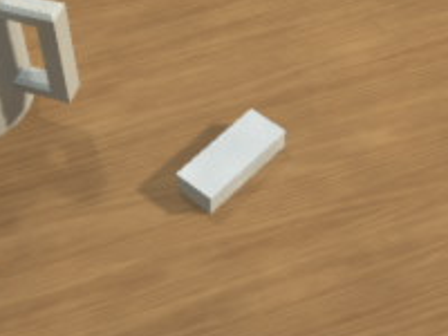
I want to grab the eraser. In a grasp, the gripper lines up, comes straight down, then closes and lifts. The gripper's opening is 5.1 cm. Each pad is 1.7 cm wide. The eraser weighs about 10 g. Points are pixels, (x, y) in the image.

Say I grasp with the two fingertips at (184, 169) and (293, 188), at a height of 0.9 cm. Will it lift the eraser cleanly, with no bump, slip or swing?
No.
